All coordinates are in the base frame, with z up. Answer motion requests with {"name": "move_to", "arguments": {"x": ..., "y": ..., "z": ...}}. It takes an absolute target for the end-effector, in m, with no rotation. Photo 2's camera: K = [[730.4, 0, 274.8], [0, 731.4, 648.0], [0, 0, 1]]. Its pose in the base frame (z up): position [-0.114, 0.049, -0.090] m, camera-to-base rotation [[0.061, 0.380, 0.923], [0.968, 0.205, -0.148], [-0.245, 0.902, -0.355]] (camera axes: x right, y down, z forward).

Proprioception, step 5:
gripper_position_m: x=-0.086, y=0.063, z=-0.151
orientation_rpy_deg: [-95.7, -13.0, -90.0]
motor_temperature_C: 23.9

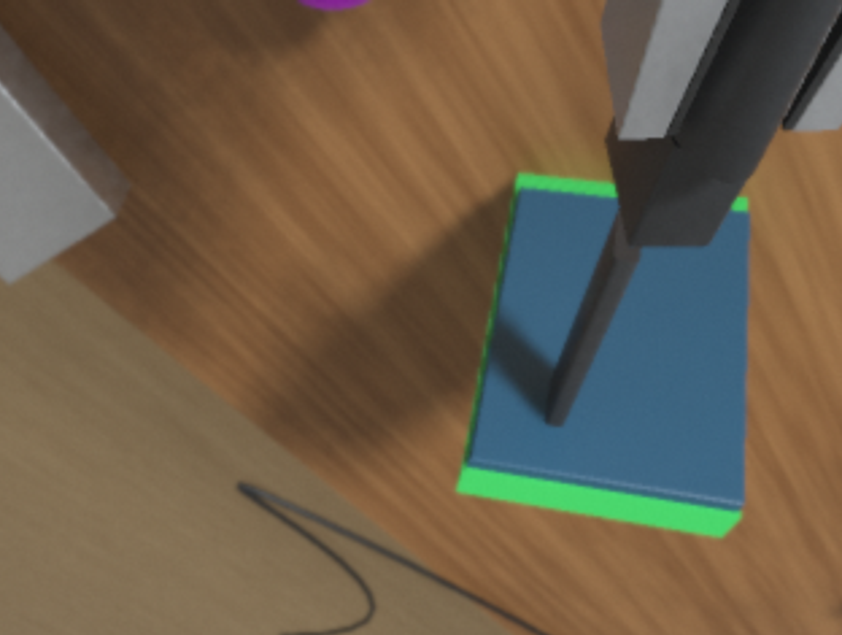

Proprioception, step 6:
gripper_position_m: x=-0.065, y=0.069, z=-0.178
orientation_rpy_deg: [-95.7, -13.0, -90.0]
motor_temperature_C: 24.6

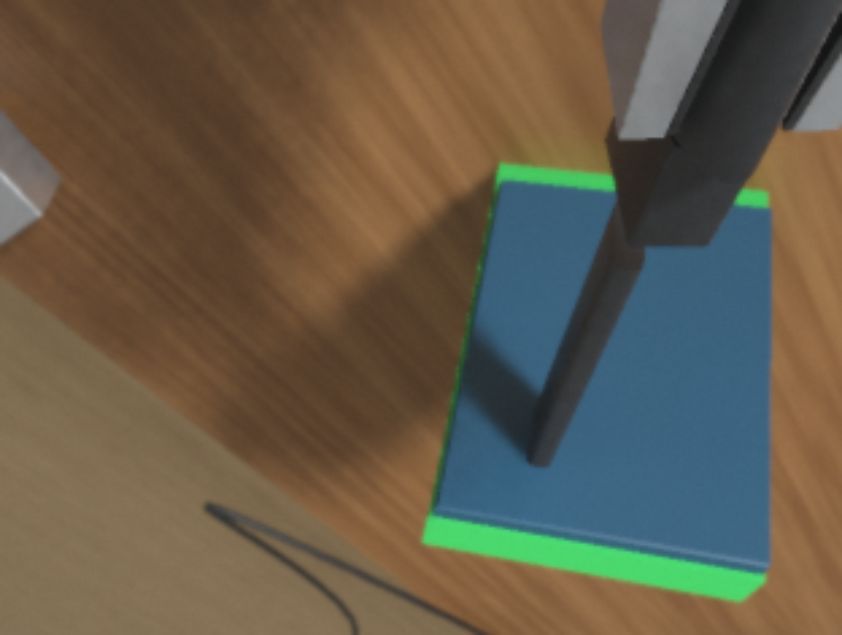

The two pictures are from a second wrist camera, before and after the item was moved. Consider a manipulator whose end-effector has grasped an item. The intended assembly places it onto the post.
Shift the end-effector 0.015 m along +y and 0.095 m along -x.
{"name": "move_to", "arguments": {"x": -0.160, "y": 0.084, "z": -0.178}}
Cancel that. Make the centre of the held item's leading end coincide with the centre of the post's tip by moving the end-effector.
{"name": "move_to", "arguments": {"x": -0.056, "y": 0.069, "z": -0.183}}
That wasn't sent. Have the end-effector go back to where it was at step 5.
{"name": "move_to", "arguments": {"x": -0.086, "y": 0.063, "z": -0.151}}
